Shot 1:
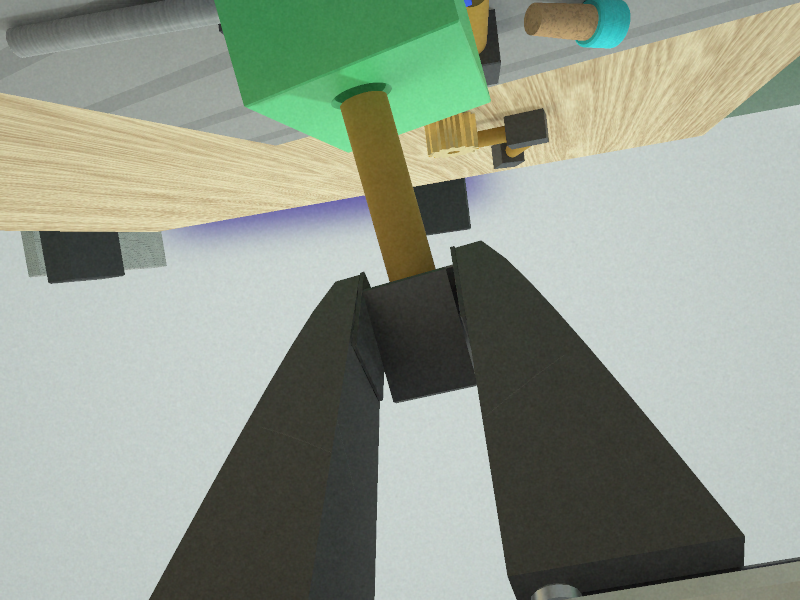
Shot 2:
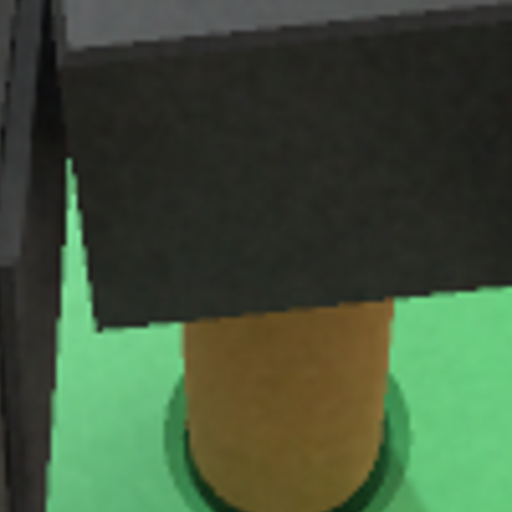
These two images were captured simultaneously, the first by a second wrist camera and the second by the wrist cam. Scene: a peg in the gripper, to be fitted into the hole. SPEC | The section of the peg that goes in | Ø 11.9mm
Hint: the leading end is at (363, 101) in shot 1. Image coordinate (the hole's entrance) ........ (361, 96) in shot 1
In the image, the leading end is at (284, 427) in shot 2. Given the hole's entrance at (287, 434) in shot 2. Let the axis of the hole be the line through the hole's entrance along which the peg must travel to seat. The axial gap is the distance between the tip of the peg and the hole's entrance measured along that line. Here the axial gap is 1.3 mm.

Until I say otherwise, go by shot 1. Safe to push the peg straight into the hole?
Yes. It's lined up and straight, so push it straight in.
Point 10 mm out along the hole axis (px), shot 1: (372, 136)
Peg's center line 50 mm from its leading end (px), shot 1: (418, 297)
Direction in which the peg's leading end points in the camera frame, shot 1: [-0.27, -0.96, -0.04]
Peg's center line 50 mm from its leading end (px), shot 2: (290, 60)
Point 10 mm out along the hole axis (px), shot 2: (289, 378)
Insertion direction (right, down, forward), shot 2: [0.02, 0.44, 0.90]
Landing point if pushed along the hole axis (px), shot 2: (284, 434)
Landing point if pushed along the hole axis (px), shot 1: (362, 96)
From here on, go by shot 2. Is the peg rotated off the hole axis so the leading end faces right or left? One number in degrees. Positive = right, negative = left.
0
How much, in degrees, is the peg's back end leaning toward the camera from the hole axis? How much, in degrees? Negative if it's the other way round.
0
